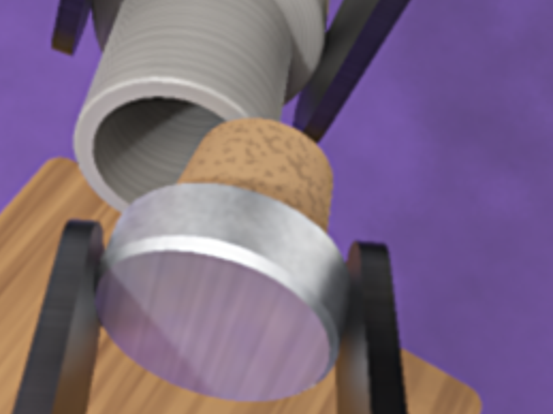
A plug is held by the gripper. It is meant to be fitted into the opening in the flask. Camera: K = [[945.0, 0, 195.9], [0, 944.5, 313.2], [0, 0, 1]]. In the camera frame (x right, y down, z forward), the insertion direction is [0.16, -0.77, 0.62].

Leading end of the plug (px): (263, 173)
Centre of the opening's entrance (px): (171, 162)
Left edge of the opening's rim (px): (92, 144)
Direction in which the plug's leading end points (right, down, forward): [0.27, -0.77, 0.58]
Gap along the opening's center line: 1.4 mm
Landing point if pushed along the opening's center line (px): (264, 167)

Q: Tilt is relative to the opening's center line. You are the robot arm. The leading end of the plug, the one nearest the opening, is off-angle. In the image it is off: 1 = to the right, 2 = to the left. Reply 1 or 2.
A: 1

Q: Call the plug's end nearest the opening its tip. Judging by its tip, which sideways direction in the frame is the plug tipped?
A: Right

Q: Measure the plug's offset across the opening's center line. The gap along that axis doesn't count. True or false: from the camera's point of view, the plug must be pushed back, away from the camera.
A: True

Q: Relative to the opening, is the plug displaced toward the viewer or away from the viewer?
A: Toward the viewer

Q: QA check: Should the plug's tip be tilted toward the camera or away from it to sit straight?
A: The tip should be tilted 2.9° away from the camera.
